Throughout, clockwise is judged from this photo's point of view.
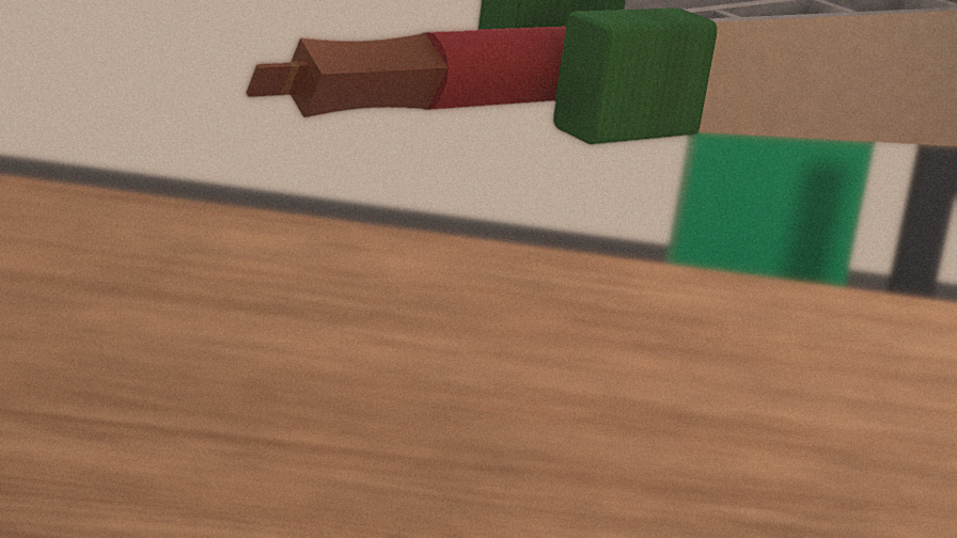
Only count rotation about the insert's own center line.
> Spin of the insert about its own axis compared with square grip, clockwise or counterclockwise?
clockwise
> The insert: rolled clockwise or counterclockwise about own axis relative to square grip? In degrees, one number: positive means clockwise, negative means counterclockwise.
26.6
